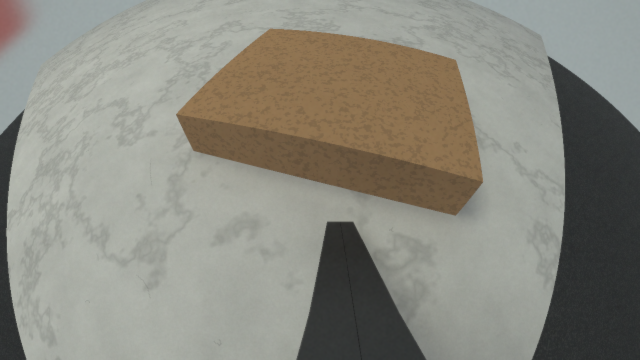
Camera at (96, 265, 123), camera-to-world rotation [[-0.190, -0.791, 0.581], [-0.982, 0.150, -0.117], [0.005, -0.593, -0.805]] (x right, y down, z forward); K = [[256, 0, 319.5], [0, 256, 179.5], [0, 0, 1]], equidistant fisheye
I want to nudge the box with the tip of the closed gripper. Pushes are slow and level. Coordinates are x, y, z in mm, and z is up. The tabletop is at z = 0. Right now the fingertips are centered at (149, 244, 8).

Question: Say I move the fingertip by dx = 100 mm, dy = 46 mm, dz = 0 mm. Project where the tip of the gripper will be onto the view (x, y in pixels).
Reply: (245, 114)

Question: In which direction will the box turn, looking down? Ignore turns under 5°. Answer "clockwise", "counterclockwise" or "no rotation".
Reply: clockwise

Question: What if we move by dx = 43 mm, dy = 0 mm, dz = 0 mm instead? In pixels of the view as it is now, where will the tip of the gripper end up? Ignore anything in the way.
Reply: (322, 163)

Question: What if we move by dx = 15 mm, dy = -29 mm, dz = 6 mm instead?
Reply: (385, 187)
